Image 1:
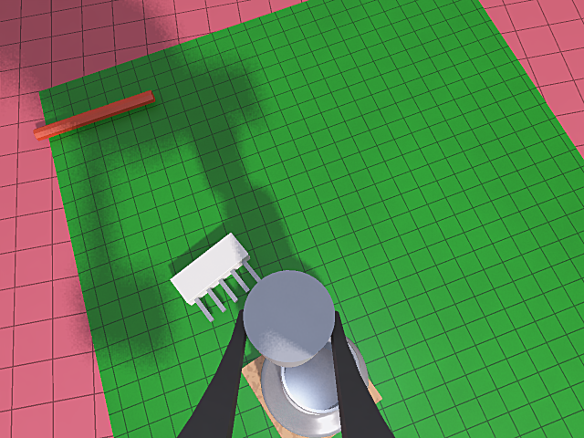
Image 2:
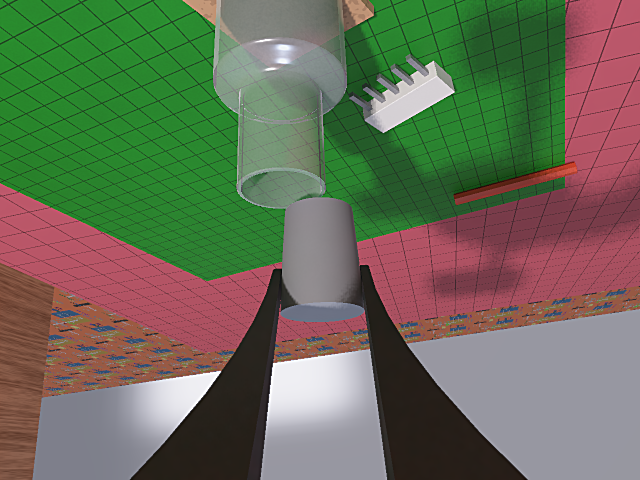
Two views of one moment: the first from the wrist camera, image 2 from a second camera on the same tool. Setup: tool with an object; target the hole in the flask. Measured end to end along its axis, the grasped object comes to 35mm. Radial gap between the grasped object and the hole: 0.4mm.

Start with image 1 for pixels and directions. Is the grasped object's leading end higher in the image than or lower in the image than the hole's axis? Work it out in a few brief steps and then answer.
Leading end at (288, 333), hole at (320, 370)
Gap along the axis ≈ 2.7 mm
Pushed straight in, it lands at (288, 334)
Its miss has a component of 35.5 px toward the top of the picture
Scale that way ≈ 2.87 px/mm
Offset = 35.5 / 2.87 = 12.4 mm
Answer: Higher
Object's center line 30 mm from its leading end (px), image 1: (289, 318)
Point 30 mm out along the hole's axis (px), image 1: (327, 361)
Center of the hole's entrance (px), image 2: (281, 190)
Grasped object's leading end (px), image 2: (318, 212)
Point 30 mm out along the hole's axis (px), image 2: (282, 279)
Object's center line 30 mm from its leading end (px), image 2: (321, 297)
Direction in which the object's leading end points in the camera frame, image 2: [-0.03, -0.93, 0.36]
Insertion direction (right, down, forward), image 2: [-0.03, -0.93, 0.36]
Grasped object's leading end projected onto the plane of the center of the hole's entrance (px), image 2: (318, 204)
